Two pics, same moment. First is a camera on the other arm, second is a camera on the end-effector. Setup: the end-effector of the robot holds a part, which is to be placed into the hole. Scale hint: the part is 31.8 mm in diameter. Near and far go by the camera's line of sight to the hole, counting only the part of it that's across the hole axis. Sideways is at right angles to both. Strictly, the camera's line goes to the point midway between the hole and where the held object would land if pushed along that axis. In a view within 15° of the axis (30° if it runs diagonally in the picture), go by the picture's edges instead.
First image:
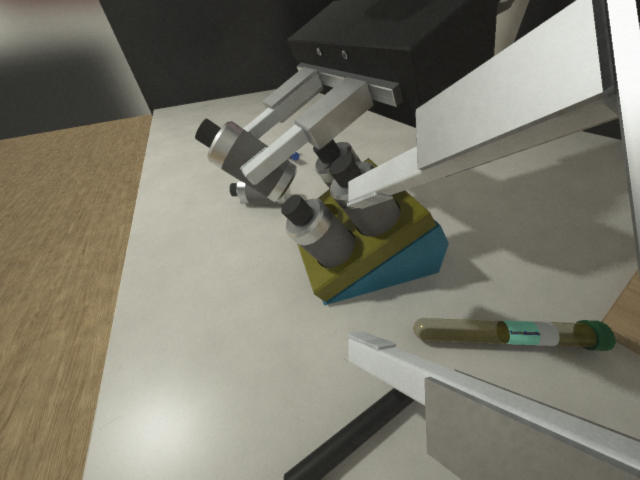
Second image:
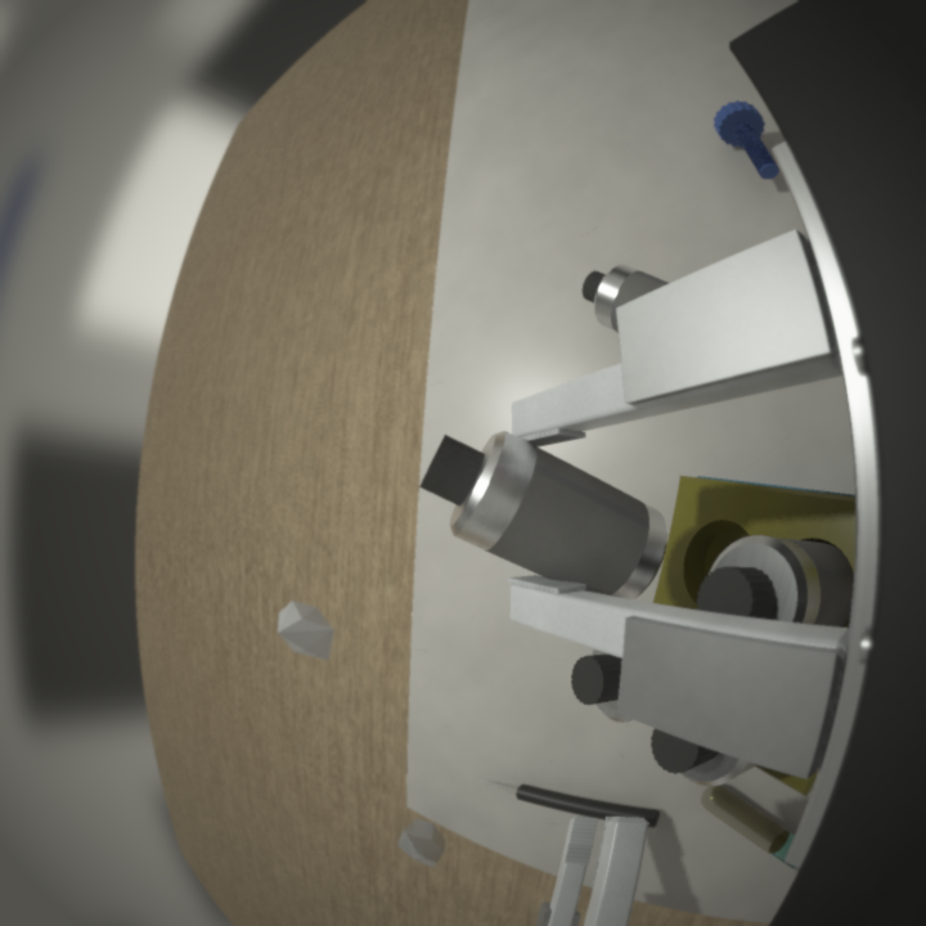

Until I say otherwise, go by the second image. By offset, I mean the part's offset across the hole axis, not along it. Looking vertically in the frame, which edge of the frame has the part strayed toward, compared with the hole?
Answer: The top edge
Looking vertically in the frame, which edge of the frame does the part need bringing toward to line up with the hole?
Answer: The bottom edge
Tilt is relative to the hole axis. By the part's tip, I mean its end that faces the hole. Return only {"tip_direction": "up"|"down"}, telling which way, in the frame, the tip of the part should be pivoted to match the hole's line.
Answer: {"tip_direction": "up"}
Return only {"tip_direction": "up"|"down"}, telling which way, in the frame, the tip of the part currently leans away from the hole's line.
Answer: {"tip_direction": "down"}
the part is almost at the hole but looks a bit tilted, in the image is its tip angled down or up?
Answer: its tip is angled down.
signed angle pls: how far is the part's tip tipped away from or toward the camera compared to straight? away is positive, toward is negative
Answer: -13°
